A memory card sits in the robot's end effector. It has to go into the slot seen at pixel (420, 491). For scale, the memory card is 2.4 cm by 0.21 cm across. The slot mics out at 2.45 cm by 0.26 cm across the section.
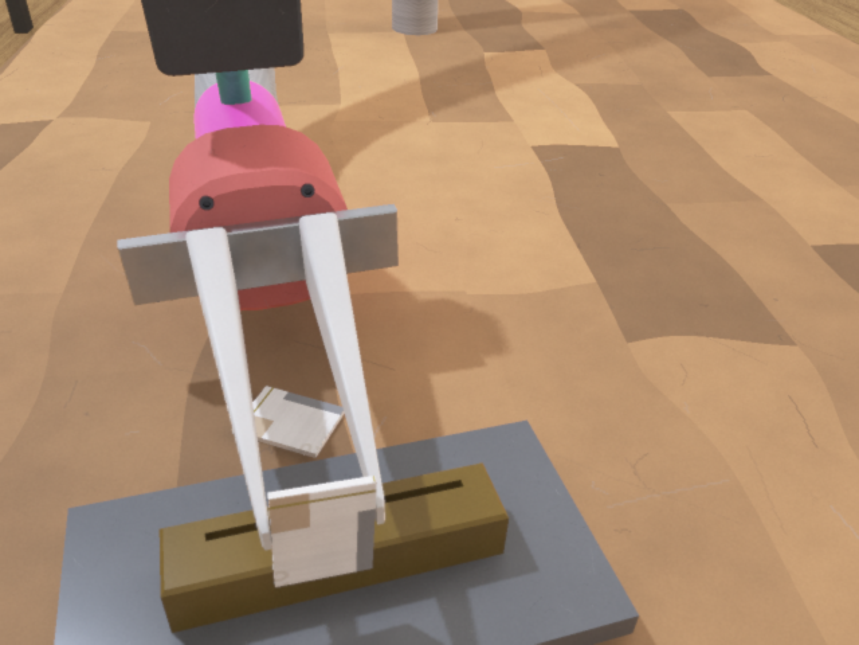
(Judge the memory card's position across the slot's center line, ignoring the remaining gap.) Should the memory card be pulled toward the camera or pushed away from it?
pushed
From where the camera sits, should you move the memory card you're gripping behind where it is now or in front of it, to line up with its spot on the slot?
Behind
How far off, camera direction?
26 mm too close to the camera.
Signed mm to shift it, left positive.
-26 mm
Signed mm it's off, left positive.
26 mm
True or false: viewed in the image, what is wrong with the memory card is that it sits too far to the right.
False
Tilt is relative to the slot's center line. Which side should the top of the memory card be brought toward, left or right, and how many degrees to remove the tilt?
Left, 2°
